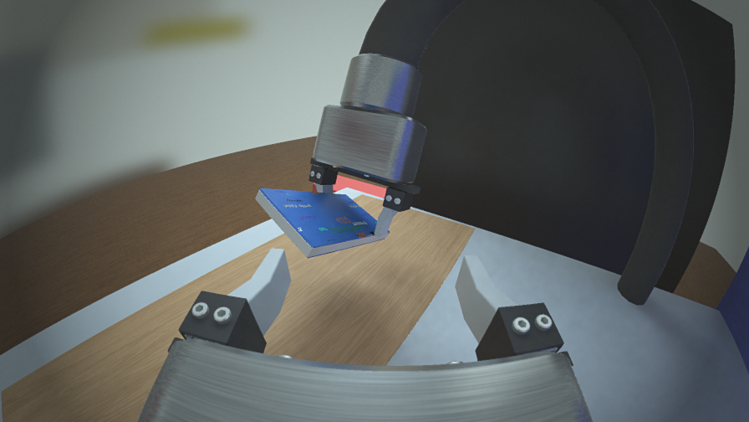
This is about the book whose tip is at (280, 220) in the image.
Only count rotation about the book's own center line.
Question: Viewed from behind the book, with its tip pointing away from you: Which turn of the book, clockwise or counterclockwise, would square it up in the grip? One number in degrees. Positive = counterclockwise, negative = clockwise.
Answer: -18.9
